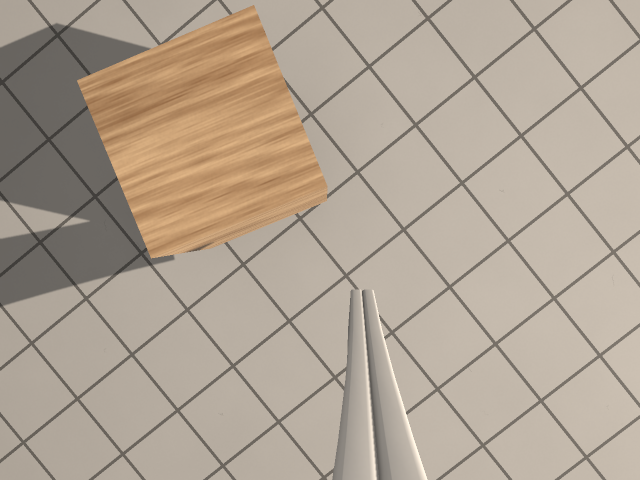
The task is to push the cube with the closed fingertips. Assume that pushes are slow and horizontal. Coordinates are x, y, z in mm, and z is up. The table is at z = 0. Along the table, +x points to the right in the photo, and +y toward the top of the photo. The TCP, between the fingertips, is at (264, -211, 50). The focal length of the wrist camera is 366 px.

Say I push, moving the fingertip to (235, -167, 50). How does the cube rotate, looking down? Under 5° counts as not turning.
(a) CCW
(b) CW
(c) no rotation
a
